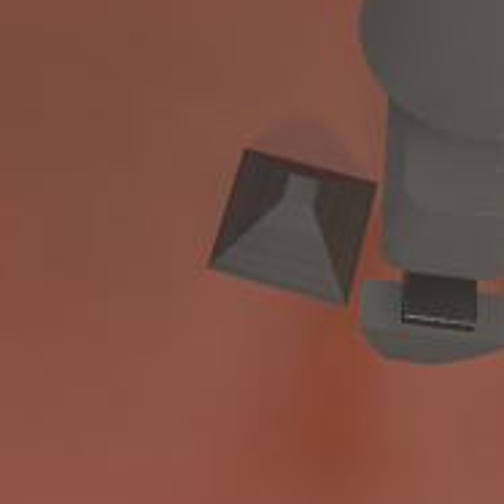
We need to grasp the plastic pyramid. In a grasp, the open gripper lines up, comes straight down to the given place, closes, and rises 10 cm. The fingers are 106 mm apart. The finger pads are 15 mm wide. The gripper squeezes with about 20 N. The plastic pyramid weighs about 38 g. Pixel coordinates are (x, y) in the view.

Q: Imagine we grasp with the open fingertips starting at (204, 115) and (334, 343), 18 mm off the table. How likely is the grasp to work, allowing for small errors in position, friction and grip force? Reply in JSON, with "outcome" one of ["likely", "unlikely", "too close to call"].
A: {"outcome": "unlikely"}
